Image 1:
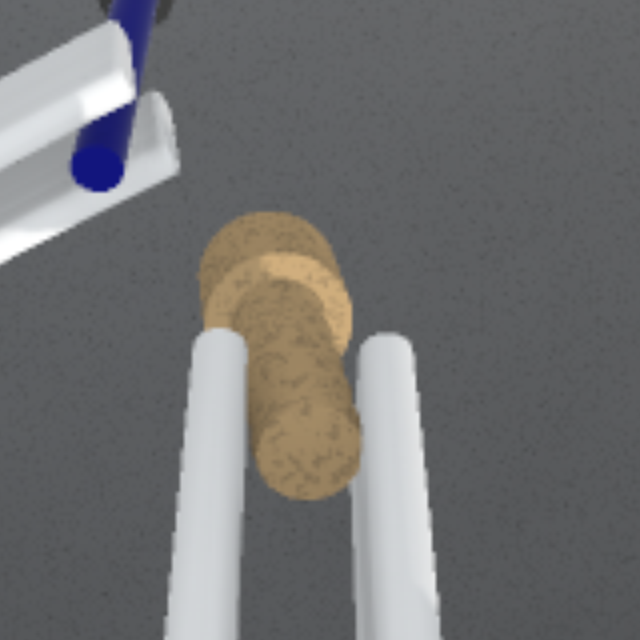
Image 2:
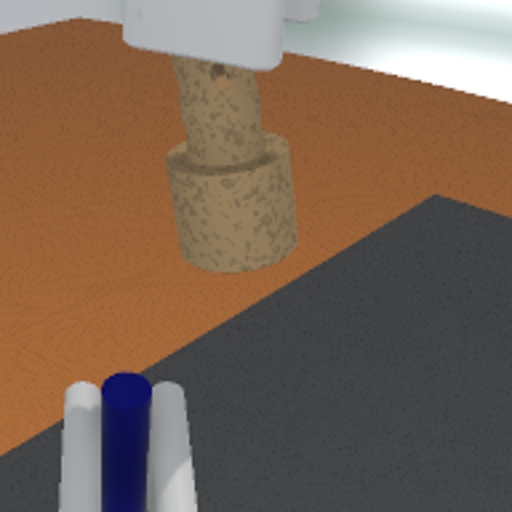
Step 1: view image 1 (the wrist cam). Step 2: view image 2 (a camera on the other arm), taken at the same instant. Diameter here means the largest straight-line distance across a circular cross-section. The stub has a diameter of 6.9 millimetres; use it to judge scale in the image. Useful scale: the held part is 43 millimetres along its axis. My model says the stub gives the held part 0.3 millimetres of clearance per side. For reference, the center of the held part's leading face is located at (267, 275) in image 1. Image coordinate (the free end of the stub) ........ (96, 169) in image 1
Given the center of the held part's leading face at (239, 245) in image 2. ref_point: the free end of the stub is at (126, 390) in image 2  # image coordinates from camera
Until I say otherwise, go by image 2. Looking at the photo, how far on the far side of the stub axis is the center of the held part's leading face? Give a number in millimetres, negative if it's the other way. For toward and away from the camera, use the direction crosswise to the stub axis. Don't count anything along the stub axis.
17.8
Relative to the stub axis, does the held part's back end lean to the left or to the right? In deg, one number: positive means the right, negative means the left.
-12
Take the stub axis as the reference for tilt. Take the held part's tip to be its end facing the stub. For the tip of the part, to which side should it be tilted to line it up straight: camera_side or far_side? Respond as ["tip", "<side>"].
["tip", "far_side"]
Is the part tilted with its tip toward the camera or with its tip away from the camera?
It's tilted 11° with its tip toward the camera.
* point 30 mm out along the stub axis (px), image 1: (64, 319)
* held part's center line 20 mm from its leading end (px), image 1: (284, 345)
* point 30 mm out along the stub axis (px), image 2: (131, 204)
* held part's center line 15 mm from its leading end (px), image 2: (225, 144)
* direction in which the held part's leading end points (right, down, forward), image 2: [0.19, 0.82, 0.54]
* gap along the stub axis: 12.0 mm
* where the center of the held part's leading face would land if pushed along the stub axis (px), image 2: (231, 310)
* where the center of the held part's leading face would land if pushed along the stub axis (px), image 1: (269, 218)
